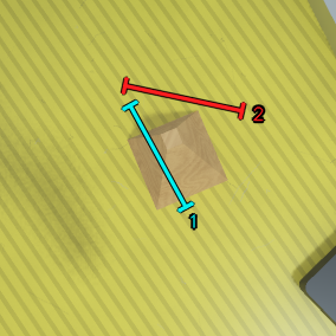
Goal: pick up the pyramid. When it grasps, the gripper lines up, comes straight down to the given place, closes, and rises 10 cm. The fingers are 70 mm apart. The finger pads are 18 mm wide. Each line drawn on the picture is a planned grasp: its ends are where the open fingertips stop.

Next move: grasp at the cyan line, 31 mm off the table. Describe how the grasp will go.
It's held firmly, and lifts cleanly.
